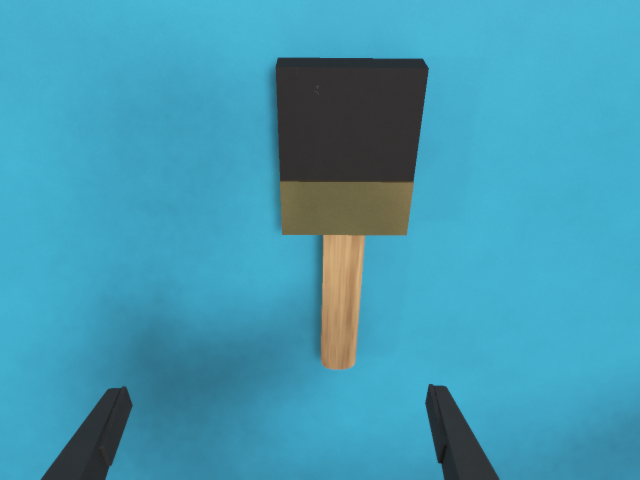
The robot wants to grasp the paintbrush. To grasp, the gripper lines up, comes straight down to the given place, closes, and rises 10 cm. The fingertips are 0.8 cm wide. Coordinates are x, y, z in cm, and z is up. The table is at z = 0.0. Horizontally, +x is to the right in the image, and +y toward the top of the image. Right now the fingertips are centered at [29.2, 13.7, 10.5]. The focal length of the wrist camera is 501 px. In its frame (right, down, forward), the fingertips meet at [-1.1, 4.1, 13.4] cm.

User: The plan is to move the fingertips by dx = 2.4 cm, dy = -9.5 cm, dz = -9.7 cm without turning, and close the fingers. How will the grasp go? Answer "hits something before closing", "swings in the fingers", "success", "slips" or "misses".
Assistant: success

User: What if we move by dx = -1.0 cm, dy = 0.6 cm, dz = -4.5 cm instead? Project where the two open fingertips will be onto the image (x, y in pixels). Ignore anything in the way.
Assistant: [135, 270] and [373, 269]

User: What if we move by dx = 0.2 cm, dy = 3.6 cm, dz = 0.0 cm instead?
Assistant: [104, 292] and [456, 290]

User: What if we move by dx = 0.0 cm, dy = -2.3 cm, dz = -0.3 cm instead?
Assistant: [149, 437] and [415, 435]

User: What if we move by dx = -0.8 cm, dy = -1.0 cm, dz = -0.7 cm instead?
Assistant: [118, 397] and [390, 395]
